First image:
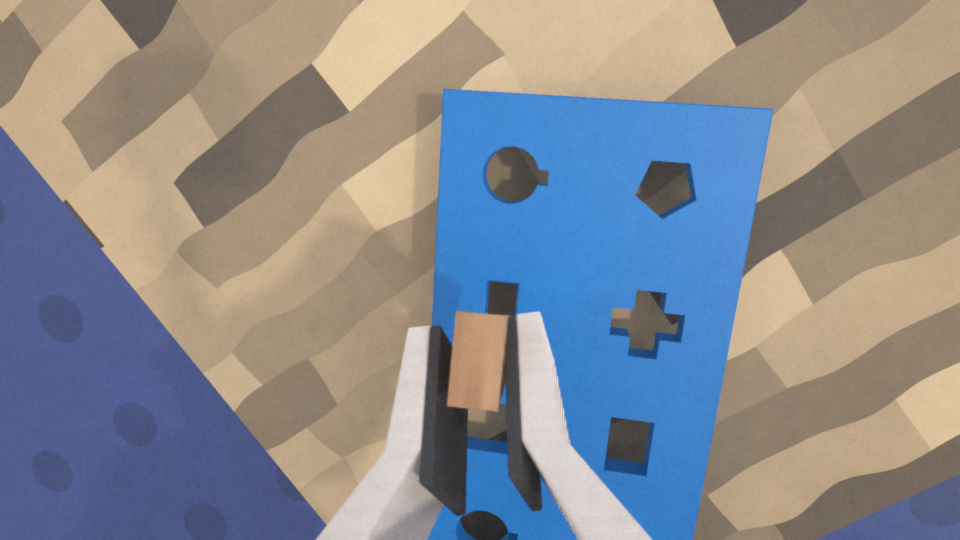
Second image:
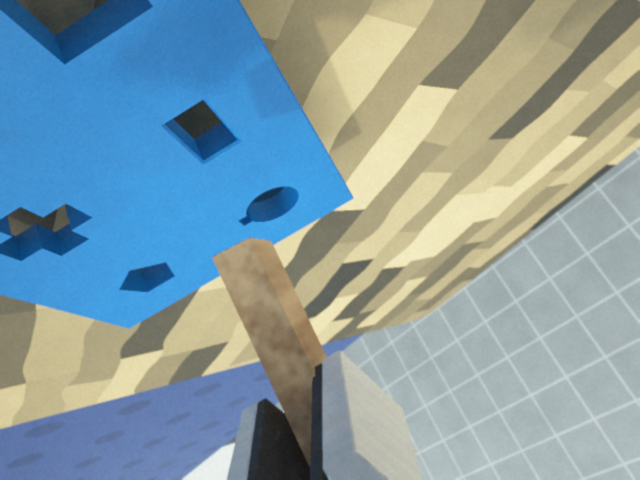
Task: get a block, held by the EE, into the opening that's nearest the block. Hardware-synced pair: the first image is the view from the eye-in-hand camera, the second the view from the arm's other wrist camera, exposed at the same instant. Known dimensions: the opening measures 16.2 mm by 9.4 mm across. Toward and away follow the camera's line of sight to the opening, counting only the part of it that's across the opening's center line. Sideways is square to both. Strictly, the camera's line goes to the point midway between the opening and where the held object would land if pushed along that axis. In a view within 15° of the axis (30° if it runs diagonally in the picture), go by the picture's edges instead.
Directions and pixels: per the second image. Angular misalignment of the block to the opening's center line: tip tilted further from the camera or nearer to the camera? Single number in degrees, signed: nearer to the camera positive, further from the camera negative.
18

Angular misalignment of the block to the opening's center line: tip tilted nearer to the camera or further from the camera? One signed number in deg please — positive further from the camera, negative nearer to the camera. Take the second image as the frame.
-18

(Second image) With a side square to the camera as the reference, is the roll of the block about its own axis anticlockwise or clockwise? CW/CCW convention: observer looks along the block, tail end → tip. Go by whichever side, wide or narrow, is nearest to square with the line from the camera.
Anticlockwise

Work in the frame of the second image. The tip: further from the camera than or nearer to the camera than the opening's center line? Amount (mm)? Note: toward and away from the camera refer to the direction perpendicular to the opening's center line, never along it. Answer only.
Further, 0.4 mm
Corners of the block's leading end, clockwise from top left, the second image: (211, 256), (249, 237), (271, 240), (237, 257)
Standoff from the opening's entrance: 28.9 mm

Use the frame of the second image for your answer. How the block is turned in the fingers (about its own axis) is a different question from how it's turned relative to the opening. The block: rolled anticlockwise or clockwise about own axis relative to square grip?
Clockwise
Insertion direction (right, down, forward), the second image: [-0.42, -0.82, 0.40]
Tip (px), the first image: (494, 343)
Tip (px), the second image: (243, 248)
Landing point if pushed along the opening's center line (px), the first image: (506, 309)
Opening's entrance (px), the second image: (204, 134)
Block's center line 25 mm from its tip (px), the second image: (299, 366)
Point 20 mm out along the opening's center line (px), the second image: (236, 206)
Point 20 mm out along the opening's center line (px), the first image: (491, 330)

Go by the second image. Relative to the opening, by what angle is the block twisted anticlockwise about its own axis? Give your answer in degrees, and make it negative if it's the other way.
1
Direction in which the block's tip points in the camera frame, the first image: [0.07, 0.08, 0.99]
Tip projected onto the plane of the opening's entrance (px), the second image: (195, 138)
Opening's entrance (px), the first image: (500, 308)
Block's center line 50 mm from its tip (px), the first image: (478, 359)

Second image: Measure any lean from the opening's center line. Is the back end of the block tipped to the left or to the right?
right

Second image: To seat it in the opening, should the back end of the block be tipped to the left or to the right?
left
